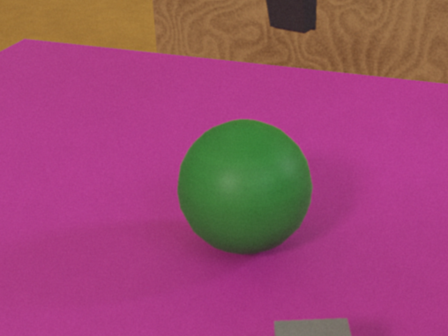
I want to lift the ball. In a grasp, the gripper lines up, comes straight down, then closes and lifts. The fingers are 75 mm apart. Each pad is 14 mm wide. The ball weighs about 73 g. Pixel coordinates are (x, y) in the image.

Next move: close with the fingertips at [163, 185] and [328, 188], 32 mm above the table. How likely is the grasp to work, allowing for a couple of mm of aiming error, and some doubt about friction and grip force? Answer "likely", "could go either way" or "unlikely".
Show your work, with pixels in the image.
Way in: clear.
The fingers overlap it by 29 mm from their tips.
Width at the pads: 61 mm
Once gripped, the pads press on it about 10° from head-on.
Weight: about 73 g
Center of mass: [244, 187], 3 mm horizontally from the middle of where it's gripped
The pads can hold that.
Answer: likely
